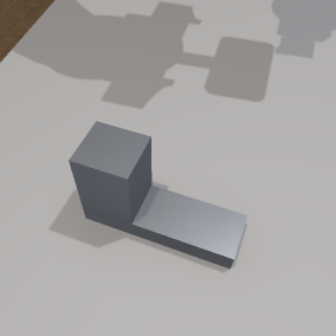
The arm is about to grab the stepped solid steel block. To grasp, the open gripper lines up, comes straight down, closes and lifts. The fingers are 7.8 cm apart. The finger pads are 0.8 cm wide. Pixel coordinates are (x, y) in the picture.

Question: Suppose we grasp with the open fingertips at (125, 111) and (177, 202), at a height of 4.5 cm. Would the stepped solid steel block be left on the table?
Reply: Yes.
